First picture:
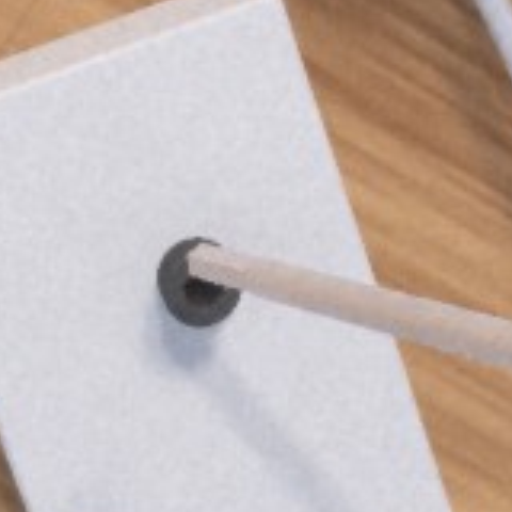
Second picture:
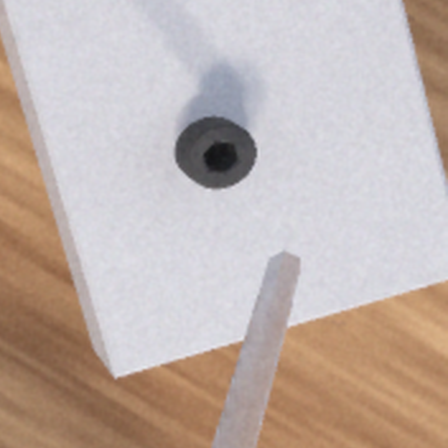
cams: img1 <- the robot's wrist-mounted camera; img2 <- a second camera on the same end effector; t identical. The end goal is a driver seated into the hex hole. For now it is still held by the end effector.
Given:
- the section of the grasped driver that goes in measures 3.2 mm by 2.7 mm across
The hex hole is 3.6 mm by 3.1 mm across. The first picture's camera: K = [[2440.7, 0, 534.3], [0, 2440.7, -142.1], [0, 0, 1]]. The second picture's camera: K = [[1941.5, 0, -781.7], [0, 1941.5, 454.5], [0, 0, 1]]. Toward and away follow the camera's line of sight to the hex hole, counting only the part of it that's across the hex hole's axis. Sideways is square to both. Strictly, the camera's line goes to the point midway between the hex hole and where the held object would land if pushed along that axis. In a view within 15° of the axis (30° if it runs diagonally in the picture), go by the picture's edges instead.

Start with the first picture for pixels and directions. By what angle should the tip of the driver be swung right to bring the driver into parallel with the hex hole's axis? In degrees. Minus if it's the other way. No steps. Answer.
20.7

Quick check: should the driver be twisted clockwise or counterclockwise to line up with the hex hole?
counterclockwise

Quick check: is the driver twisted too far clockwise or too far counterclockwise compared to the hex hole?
clockwise

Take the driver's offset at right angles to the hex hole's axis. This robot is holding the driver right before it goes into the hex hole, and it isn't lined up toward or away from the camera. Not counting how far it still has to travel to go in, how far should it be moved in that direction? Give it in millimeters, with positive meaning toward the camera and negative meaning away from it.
-8.1 mm

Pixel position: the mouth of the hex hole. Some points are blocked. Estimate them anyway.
(203, 290)

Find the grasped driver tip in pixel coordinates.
(202, 260)

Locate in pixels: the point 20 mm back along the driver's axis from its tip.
(326, 294)

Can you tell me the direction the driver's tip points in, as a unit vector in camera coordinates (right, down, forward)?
[-0.58, 0.01, 0.81]

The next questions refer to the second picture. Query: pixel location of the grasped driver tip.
(284, 264)

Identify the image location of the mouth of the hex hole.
(221, 157)

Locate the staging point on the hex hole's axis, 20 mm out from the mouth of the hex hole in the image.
(276, 196)

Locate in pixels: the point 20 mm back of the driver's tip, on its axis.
(263, 341)

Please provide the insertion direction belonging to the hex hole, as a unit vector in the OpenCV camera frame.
[0.21, -0.33, 0.92]

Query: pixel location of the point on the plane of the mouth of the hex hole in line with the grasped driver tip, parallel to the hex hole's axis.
(240, 228)

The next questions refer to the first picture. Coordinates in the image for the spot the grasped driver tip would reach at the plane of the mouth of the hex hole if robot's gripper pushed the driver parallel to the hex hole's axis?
(174, 207)

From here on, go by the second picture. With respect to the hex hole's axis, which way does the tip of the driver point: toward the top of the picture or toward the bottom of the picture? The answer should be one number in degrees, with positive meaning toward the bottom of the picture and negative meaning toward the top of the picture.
-8.7
